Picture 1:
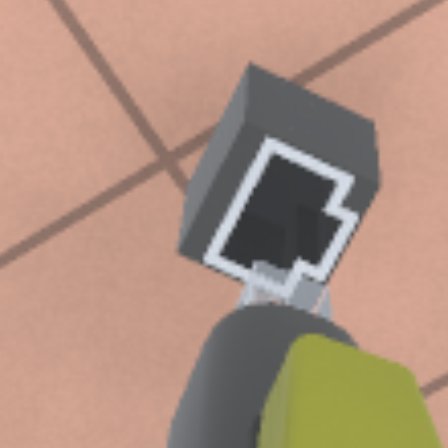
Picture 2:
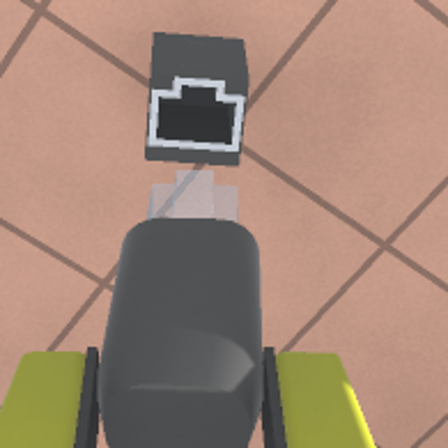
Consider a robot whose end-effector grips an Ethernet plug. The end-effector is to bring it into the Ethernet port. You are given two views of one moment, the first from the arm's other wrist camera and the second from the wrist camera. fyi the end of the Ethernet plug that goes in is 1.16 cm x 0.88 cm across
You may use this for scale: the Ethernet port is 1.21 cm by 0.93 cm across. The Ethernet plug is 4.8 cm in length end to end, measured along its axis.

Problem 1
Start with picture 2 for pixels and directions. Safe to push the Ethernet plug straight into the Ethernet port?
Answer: Not yet. Swing the Ethernet plug's back end 3 degrees right, pivoting on its leading end. Twist it 5 degrees clockwise, as seen from its back end. Move the Ethernet plug 0.8 mm toward the camera. Then guide it straight in.

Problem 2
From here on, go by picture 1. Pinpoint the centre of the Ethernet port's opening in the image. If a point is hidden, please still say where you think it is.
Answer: (277, 219)

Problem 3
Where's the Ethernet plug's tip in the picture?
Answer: (266, 331)

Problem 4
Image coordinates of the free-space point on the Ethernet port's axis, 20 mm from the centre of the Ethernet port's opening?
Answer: (275, 303)

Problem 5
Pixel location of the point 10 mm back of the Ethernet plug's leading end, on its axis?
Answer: (266, 379)

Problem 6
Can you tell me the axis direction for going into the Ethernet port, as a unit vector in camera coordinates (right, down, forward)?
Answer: [0.02, -0.40, 0.92]

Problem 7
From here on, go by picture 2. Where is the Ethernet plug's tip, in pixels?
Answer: (194, 205)

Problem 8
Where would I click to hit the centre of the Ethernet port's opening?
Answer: (195, 120)

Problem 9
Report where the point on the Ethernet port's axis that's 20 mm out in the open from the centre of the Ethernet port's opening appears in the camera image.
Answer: (197, 176)

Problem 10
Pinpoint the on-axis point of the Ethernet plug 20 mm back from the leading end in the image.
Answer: (188, 282)

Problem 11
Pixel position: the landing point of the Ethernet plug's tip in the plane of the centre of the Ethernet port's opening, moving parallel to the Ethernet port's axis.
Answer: (193, 125)

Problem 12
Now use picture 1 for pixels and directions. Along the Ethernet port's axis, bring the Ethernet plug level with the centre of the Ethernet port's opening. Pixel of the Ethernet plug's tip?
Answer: (271, 213)

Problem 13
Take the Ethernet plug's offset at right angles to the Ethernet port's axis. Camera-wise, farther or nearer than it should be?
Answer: Nearer

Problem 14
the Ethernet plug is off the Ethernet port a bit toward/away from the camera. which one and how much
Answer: toward, 0.6 mm
